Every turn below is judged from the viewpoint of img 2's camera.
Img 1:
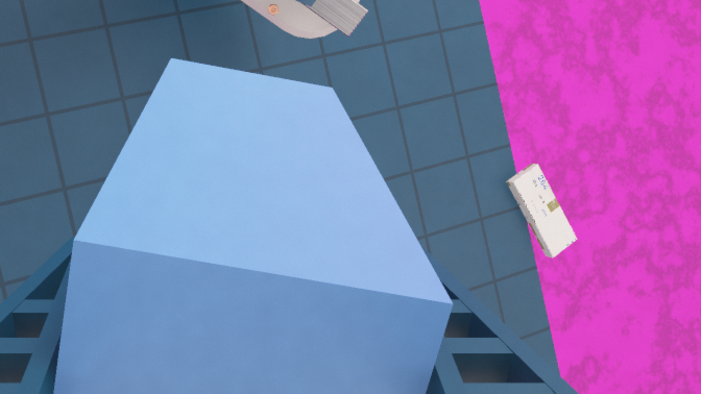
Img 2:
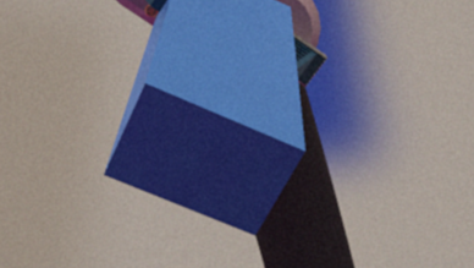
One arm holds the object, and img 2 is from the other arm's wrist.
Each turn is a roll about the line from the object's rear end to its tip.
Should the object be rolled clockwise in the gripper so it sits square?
Yes

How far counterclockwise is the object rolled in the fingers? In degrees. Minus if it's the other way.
11

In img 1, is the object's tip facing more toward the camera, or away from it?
Away
